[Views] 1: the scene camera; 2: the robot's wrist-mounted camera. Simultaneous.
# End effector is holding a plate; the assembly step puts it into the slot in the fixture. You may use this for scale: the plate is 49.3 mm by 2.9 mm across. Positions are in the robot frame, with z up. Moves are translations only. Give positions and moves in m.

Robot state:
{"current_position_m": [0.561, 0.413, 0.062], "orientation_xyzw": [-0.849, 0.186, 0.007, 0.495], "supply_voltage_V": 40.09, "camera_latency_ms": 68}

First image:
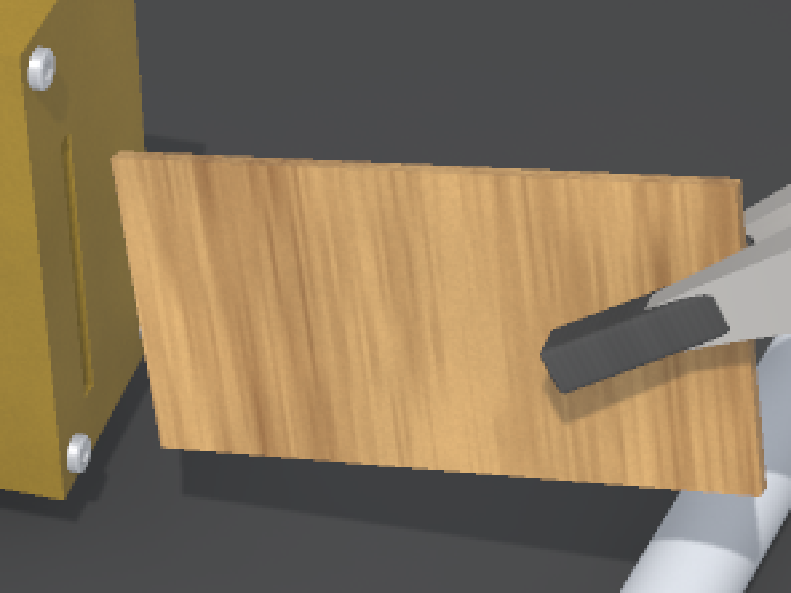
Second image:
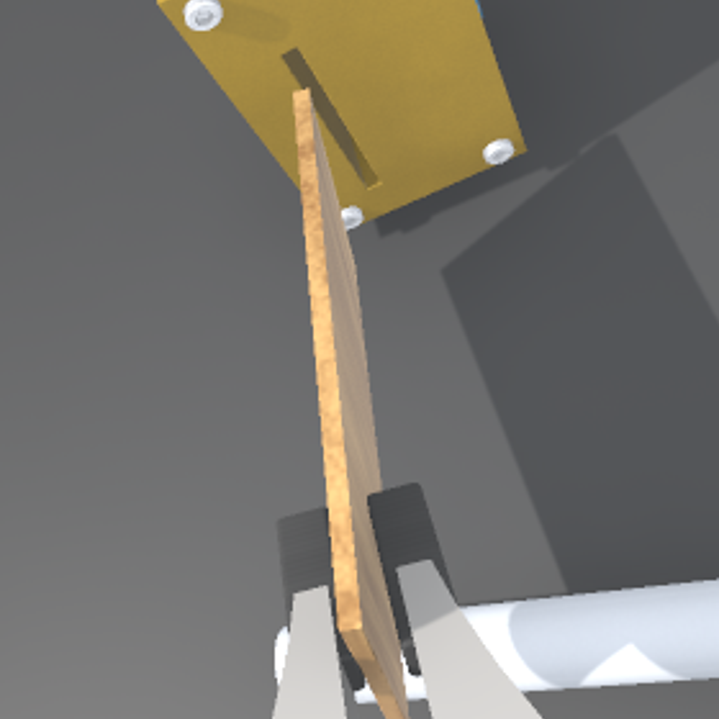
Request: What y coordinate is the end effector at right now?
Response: 0.413 m
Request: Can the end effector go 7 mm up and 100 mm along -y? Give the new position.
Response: [0.561, 0.313, 0.069]
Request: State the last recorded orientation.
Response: [-0.849, 0.186, 0.007, 0.495]
